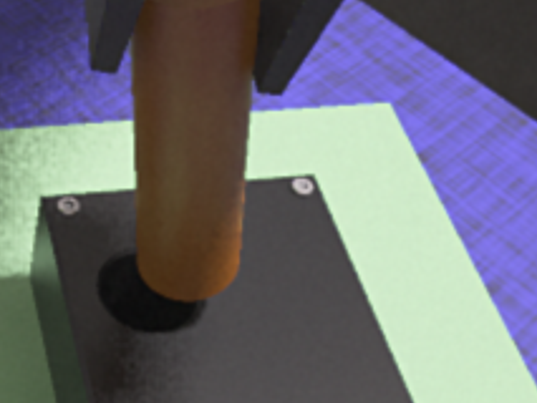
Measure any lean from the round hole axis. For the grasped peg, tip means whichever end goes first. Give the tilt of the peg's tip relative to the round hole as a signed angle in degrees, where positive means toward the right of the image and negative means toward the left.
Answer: +10°
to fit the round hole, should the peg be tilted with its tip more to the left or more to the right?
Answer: left
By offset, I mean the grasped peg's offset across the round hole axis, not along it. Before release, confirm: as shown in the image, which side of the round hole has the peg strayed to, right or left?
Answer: Right
